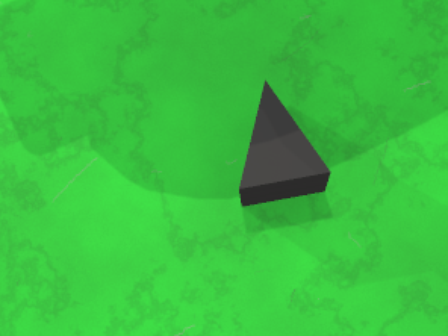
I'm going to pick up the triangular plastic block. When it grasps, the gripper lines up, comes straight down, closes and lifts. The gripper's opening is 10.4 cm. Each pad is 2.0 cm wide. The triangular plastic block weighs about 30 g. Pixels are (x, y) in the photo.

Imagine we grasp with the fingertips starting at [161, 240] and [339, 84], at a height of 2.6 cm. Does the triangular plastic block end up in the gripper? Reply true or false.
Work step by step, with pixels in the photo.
Way in: clear.
The fingers overlap it by 1.2 cm from their tips.
Width at the pads: 3.2 cm
Once gripped, the pads press on it about 25° from head-on.
Weight: about 30 g
Center of mass: [277, 157], 0.5 cm horizontally from the middle of where it's gripped
The pads can hold that.
Answer: true
